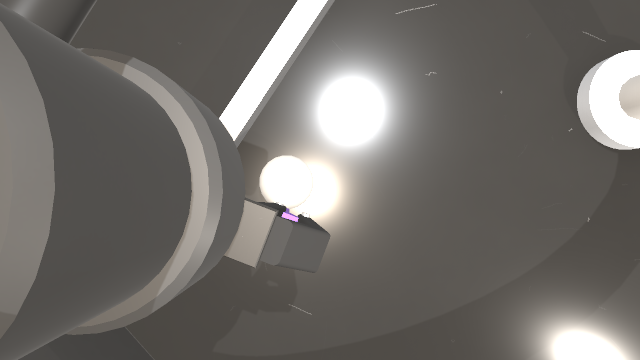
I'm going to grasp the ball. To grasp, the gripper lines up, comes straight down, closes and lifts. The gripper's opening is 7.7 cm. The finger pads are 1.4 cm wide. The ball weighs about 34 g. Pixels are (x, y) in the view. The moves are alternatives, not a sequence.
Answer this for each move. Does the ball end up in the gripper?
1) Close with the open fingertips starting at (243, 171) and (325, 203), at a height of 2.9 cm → Yes
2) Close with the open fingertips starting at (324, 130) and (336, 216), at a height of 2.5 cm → No
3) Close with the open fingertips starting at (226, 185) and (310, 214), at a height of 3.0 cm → No
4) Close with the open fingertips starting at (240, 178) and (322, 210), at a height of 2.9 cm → Yes
